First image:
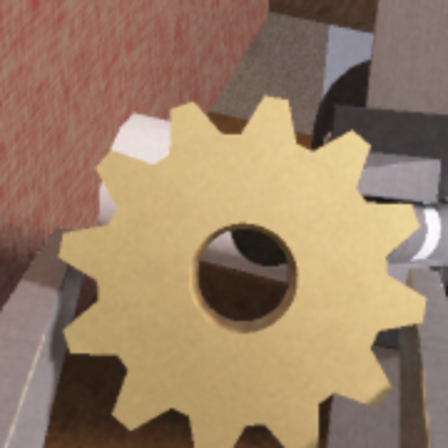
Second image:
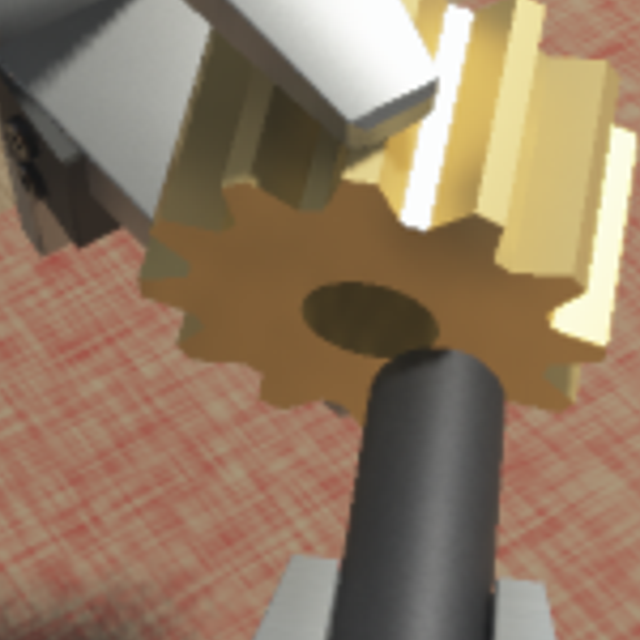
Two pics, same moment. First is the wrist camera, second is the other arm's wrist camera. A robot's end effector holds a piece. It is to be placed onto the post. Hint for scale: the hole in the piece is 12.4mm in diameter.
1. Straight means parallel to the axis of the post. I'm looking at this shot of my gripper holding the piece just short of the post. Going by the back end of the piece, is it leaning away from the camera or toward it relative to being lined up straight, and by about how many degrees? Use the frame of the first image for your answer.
Toward the camera, 22°
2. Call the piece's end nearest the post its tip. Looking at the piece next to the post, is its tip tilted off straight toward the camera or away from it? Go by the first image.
Its tip is tilted off away from the camera.
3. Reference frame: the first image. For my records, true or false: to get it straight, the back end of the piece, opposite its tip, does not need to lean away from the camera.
False
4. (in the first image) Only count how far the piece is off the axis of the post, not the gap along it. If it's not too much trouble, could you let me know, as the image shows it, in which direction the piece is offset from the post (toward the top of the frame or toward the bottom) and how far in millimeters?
Toward the bottom of the frame, 7 mm
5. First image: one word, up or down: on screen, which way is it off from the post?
down
